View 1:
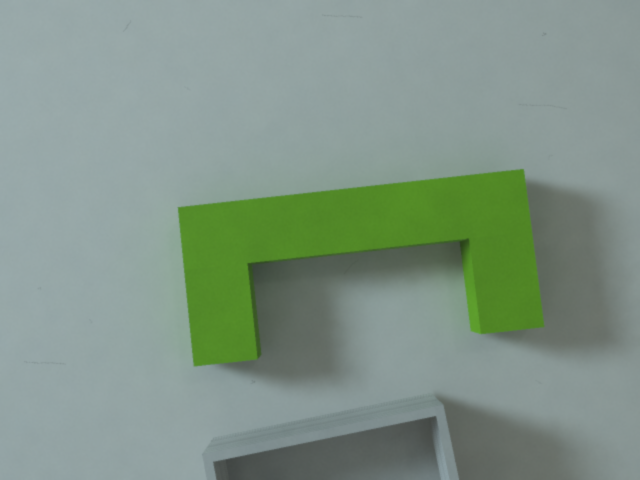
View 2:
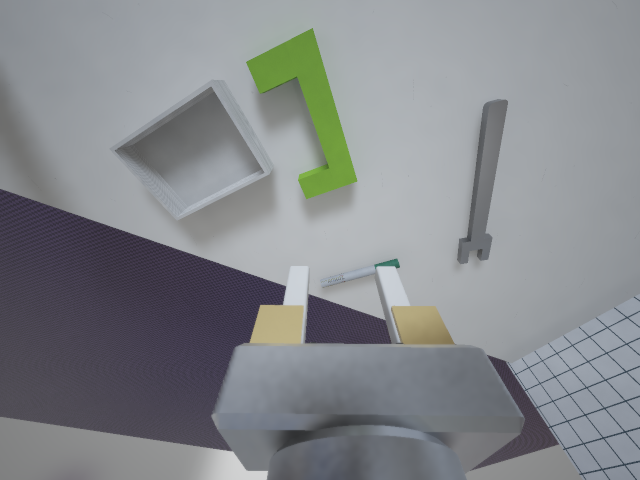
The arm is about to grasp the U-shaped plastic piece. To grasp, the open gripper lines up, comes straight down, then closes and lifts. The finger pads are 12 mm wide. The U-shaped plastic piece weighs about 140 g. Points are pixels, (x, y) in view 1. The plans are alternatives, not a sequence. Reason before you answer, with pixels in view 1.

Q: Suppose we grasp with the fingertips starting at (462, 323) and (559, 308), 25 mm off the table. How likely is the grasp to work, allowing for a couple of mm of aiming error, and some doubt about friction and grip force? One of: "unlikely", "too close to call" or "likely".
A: Way in: clear.
Between the pads: nothing. They close 2 mm short of it.
Answer: unlikely

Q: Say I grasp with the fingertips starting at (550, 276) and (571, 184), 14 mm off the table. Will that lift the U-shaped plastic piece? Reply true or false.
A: Way in: a finger hits the U-shaped plastic piece at (539, 298).
Answer: false
